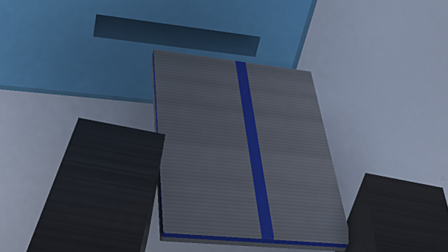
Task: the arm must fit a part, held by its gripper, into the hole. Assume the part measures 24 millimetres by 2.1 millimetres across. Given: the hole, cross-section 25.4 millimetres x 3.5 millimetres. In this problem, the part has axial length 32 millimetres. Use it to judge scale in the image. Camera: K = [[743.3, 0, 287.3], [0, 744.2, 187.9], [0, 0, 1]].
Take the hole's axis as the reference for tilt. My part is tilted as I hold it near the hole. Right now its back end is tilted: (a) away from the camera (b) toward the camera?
a
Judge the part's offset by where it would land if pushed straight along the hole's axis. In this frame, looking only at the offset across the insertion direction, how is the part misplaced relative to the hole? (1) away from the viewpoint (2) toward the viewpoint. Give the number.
1
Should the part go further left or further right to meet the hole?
left
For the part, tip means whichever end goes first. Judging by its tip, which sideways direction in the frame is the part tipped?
Right
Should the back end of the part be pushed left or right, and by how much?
Right, 12.6°
